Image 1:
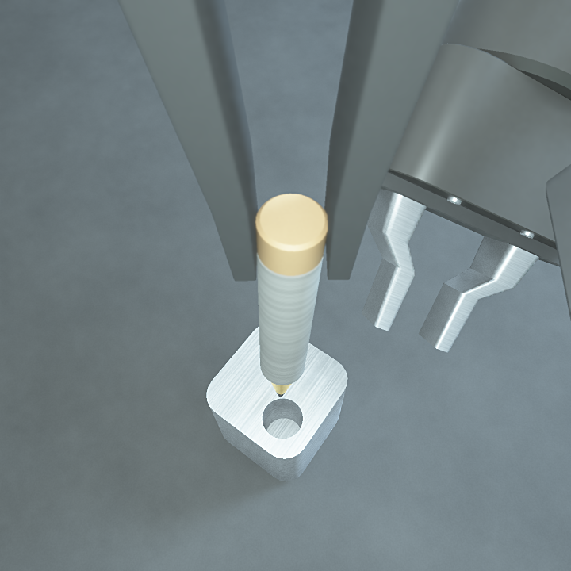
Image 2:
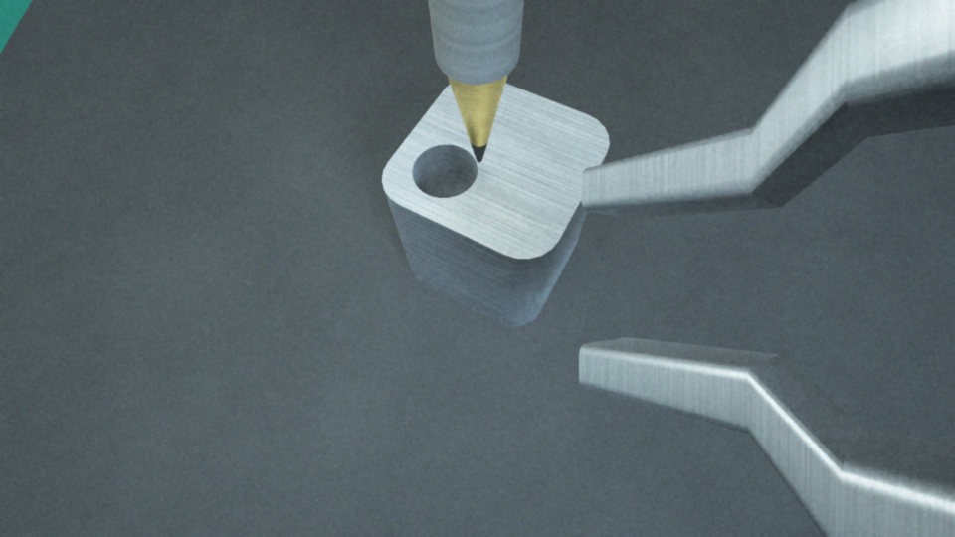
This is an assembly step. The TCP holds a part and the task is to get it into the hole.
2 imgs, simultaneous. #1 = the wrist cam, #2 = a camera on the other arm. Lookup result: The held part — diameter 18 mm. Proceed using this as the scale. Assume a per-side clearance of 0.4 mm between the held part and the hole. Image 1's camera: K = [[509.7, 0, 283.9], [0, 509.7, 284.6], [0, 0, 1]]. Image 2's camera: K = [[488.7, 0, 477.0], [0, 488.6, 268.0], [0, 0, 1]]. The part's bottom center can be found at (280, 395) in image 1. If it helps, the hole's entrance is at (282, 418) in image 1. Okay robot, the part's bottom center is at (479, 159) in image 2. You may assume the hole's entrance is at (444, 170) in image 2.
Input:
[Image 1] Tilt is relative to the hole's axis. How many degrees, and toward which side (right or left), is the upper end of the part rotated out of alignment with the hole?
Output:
2.7° to the right

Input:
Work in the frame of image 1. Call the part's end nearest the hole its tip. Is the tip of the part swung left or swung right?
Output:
It's swung left.

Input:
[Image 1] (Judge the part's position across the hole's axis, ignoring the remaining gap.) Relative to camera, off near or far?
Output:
Far

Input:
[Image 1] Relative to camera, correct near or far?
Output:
Near
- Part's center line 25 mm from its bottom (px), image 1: (281, 376)
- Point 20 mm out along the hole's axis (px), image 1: (281, 404)
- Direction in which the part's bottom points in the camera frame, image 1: [-0.03, 0.52, 0.86]
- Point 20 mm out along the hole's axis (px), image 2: (438, 121)
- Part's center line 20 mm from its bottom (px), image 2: (478, 111)
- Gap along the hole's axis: 1.7 mm
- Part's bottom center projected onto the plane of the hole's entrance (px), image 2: (479, 163)
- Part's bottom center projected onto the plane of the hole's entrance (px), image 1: (280, 396)
